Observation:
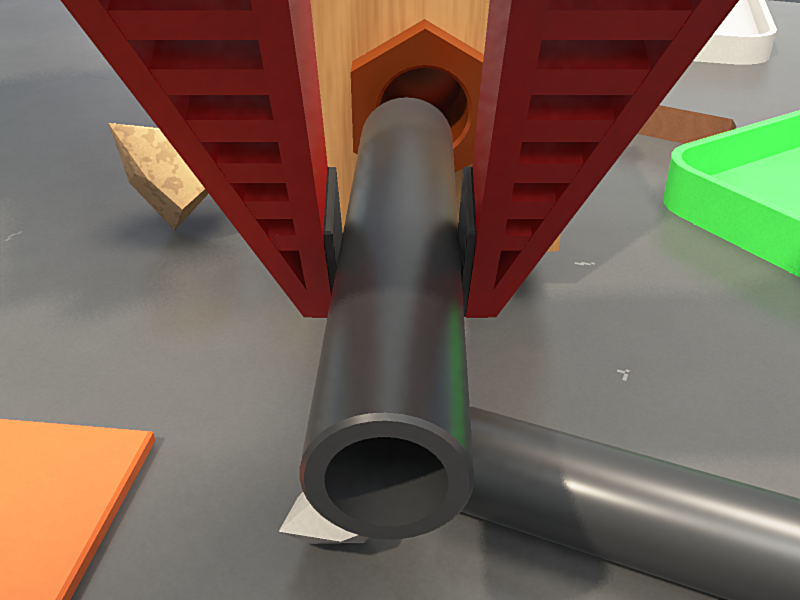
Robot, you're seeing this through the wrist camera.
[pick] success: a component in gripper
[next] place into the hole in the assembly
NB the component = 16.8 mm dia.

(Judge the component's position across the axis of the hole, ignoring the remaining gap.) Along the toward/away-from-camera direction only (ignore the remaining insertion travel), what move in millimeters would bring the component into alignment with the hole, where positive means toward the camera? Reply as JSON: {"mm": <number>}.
{"mm": 1.2}
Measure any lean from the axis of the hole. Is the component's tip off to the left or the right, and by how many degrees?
The right, 2°
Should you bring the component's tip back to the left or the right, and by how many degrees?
The left, 2°
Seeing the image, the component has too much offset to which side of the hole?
The left
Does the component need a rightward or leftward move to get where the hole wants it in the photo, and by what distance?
Rightward, 3.5 mm
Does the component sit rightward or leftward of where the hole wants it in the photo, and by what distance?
Leftward, 3.5 mm
